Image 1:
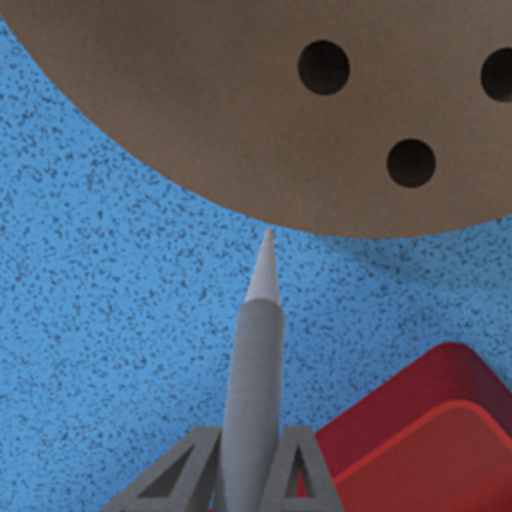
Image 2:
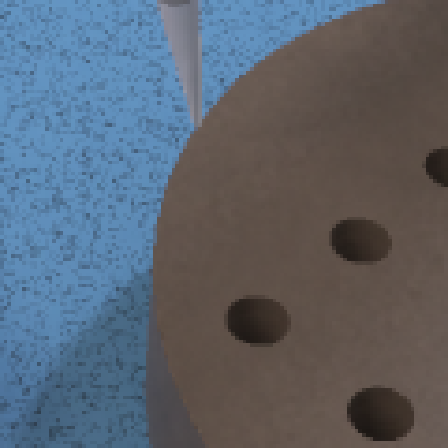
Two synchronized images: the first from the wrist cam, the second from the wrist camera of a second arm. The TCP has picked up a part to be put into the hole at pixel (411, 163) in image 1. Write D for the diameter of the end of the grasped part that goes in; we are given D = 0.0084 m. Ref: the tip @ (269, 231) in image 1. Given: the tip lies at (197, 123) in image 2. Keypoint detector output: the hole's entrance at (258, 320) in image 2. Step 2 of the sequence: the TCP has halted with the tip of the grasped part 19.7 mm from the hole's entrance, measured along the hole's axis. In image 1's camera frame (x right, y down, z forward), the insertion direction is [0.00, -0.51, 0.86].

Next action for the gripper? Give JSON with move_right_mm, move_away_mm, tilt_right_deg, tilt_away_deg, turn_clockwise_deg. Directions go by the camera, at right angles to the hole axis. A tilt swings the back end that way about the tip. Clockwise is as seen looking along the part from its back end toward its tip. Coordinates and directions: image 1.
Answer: {"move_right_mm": 31.0, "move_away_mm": -18.4, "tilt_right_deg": -6, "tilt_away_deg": -9, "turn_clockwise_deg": 0}
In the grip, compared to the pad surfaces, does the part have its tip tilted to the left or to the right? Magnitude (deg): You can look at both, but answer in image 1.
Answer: 4 deg left
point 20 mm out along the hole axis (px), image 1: (412, 186)
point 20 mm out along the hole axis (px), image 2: (268, 250)
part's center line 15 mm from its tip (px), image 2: (189, 70)
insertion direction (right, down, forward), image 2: [-0.08, 0.64, 0.77]
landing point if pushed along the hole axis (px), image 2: (191, 193)
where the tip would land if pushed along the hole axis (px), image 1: (279, 206)
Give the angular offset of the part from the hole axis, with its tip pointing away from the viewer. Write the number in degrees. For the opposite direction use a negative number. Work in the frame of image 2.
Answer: 6
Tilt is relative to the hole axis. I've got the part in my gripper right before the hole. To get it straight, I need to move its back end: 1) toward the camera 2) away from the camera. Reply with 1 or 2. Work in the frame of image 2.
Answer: 2
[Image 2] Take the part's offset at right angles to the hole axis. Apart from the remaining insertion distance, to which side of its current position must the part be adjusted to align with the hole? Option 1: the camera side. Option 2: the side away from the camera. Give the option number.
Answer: 1
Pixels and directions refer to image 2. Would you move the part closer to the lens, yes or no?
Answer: Yes
